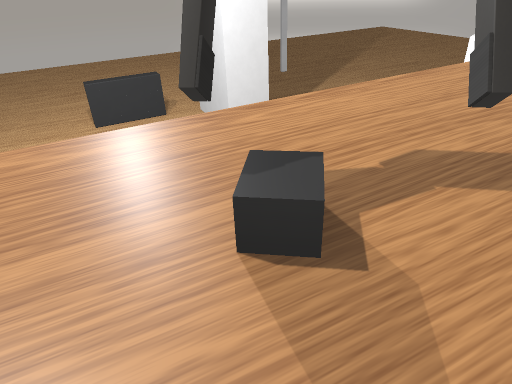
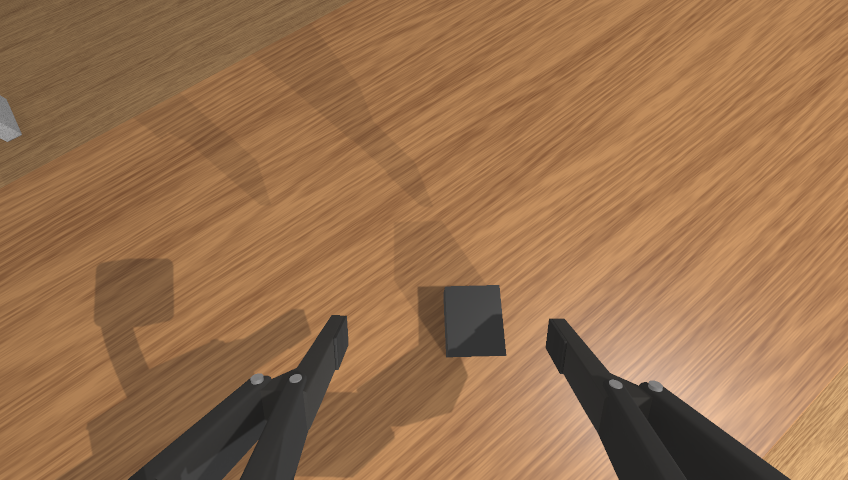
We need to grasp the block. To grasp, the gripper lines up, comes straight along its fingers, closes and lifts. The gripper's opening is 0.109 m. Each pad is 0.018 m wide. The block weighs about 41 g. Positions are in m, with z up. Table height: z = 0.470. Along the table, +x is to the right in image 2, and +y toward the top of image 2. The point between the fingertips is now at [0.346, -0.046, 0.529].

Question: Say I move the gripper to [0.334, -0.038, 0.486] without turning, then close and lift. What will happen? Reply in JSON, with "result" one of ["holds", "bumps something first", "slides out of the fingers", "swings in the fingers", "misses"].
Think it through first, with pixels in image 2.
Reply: Open fingertips: [345, 321] and [506, 324]
Their height above the table: 0.016 m
Way in: clear.
The fingers overlap it by 0.021 m from their tips.
Width at the pads: 0.035 m
Once gripped, the pads press on it head-on.
Weight: about 41 g
Center of mass: [472, 322]
The pads can hold that.
Answer: {"result": "holds"}
